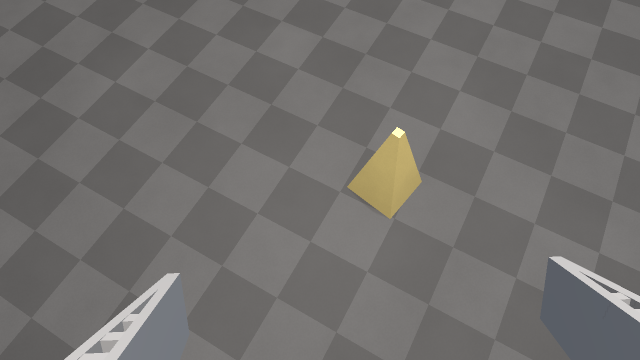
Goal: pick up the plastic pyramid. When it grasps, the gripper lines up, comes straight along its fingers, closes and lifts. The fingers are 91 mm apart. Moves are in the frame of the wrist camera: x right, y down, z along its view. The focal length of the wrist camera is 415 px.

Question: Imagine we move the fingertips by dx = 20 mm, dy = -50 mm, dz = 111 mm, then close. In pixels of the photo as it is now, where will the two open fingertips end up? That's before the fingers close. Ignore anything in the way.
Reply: (292, 144) and (466, 137)

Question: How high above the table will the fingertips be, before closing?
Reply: 26 mm

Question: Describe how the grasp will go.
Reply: It's held firmly, and lifts cleanly.
